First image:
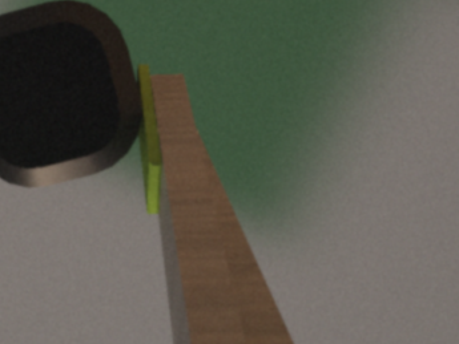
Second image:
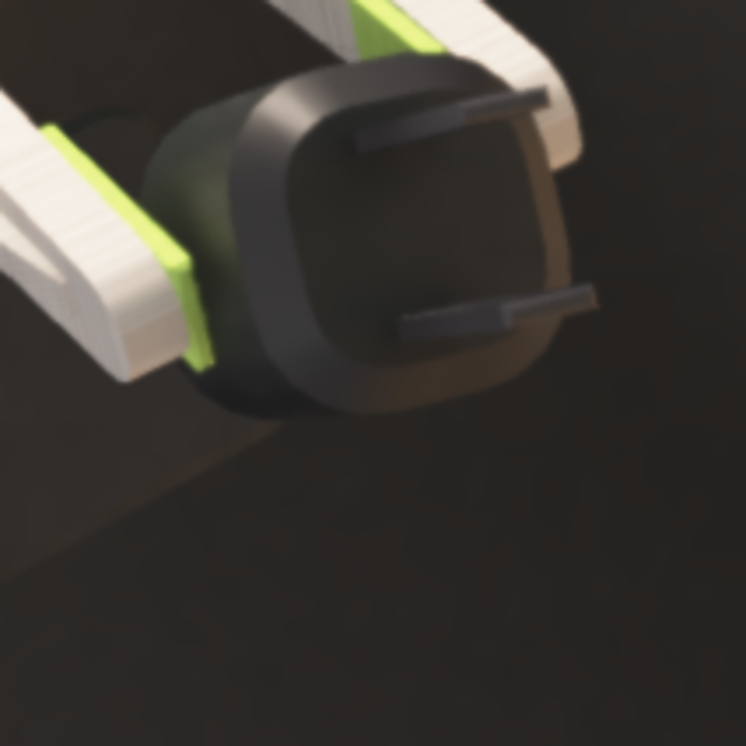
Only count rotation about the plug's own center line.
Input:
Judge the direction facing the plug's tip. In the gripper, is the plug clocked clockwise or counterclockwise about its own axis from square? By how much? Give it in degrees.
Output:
Clockwise, 13.0°
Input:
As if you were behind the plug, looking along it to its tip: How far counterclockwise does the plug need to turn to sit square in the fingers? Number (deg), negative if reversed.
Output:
-13.0
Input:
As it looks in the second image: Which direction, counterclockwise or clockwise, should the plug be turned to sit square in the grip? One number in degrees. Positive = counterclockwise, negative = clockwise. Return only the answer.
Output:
13.0
